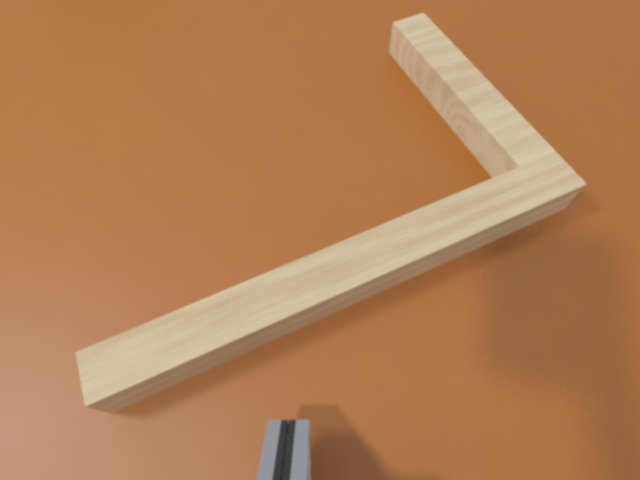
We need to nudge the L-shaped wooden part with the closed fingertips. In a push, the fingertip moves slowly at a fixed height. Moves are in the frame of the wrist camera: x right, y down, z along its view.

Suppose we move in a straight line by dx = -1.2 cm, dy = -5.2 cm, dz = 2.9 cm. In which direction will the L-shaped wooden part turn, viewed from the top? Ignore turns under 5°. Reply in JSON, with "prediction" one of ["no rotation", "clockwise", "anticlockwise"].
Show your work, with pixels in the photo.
The push goes from (290, 450) to (261, 249).
In the photo, it goes mostly up.
The center of mass is at (396, 199). Projected to the push's height, it's at (397, 195).
The push's line passes left of the center of mass.
Pushing up, left of the center of mass, turns it clockwise.
Answer: {"prediction": "clockwise"}
